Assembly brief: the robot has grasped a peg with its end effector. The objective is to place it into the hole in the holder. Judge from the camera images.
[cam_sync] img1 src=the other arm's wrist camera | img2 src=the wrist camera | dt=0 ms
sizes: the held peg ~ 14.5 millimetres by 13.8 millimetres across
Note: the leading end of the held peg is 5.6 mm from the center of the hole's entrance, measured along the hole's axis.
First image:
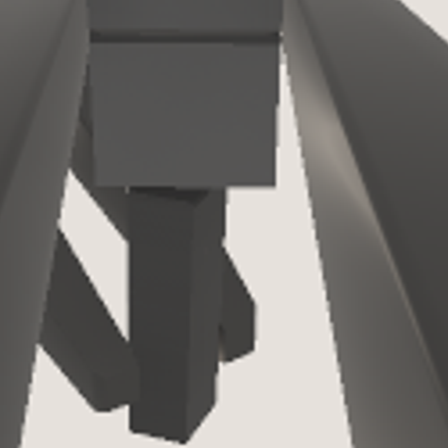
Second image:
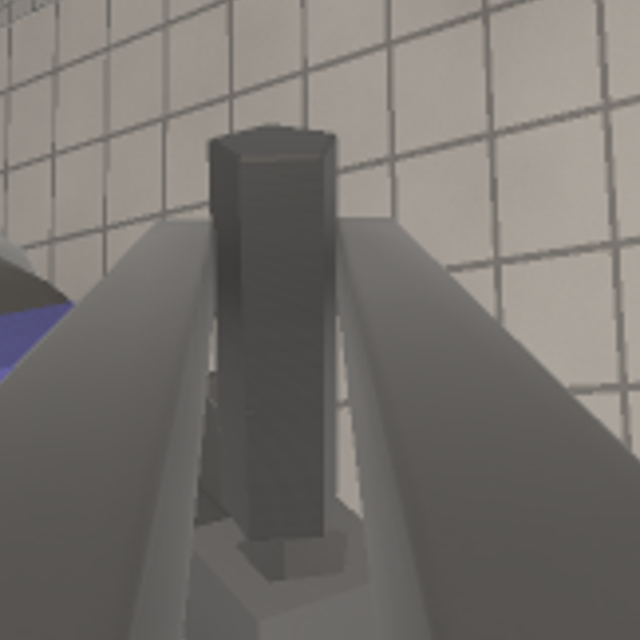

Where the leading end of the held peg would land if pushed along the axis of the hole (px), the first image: (172, 136)
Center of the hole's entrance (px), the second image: (295, 549)
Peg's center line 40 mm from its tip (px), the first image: (168, 375)
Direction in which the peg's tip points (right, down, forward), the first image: [0.02, -0.87, -0.50]
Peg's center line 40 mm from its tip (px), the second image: (276, 204)
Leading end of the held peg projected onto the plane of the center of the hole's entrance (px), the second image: (281, 553)

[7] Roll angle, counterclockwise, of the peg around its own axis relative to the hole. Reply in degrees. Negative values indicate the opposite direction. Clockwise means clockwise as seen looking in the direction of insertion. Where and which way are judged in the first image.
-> -5
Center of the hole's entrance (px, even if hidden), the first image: (186, 136)
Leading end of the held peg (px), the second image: (281, 513)
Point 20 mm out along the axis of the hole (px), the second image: (294, 403)
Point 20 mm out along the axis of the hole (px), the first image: (187, 252)

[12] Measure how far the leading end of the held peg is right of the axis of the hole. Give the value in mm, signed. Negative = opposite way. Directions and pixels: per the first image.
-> -2

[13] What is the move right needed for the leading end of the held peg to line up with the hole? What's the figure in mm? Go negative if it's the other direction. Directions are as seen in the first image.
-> 2

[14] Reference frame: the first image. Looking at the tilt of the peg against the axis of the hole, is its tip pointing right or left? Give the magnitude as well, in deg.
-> Right, 1 degree
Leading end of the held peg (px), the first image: (172, 170)
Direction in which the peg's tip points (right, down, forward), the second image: [0.02, 0.94, 0.35]
